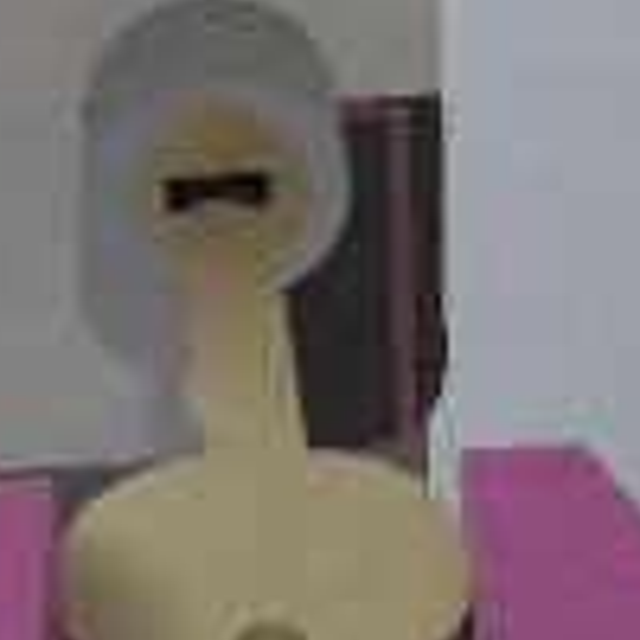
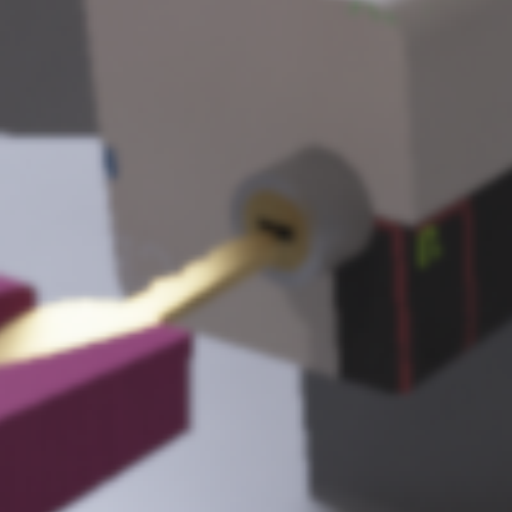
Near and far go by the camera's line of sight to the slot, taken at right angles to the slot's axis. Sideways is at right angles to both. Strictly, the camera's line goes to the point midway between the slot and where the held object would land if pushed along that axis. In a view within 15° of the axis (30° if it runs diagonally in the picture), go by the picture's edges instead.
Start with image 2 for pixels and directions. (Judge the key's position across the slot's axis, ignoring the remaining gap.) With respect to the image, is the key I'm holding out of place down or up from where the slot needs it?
down
